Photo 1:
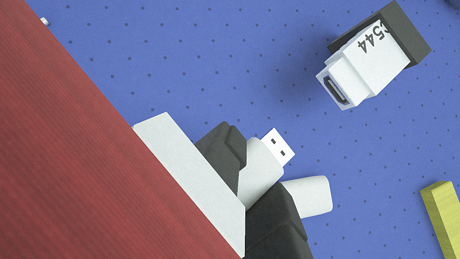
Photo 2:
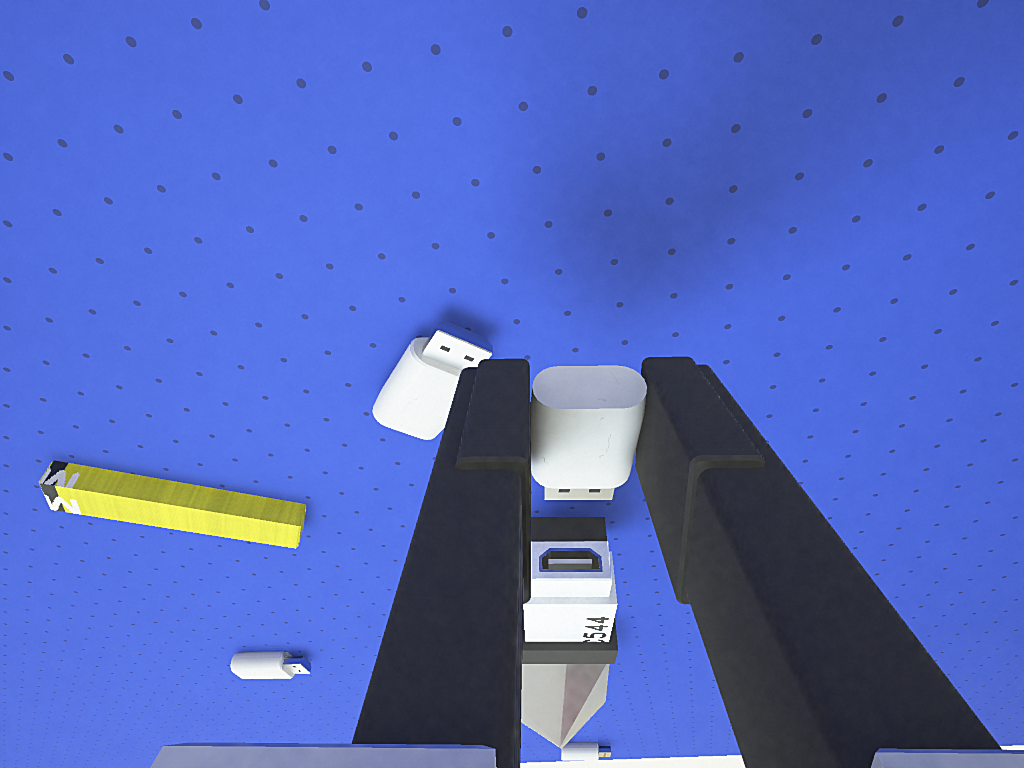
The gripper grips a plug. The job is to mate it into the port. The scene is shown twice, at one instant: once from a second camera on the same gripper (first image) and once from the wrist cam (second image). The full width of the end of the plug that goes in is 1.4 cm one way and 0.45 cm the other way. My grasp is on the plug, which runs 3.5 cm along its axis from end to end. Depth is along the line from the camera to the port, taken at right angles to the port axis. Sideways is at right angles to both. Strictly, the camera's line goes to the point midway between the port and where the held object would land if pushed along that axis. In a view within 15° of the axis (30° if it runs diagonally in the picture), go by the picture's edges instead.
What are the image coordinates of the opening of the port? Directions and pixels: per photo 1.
x=335, y=91

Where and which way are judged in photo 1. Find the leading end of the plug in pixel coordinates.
x=282, y=141

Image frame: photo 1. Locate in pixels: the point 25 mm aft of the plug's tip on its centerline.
x=240, y=181

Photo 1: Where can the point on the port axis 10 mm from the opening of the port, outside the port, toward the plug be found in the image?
x=320, y=104

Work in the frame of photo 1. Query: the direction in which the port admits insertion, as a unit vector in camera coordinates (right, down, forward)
[0.73, -0.62, 0.29]

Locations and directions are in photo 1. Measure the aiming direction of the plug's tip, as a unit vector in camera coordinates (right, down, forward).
[0.71, -0.61, 0.36]

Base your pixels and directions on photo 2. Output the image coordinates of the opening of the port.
x=570, y=559

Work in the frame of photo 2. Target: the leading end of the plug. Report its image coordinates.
x=577, y=491

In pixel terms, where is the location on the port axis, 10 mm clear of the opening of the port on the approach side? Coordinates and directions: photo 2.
x=571, y=540

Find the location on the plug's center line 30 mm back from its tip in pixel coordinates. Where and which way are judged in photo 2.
x=587, y=406

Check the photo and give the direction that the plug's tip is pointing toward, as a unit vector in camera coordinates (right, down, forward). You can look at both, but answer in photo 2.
[0.03, 0.63, 0.78]

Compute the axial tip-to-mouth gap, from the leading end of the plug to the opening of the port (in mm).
36.4 mm

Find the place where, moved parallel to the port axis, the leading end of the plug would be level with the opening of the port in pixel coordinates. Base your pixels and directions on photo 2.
x=571, y=569

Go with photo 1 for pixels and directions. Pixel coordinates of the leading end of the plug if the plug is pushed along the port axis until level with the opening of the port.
x=338, y=89

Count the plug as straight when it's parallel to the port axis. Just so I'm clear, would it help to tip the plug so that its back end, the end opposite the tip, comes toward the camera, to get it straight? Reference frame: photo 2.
No

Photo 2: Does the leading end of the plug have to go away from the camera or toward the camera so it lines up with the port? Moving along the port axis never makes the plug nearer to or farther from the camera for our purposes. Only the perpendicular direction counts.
Away

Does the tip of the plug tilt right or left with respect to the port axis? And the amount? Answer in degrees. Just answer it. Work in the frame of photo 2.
Left, 1°

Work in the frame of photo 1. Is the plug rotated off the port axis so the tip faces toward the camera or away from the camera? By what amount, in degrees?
Away, 4°
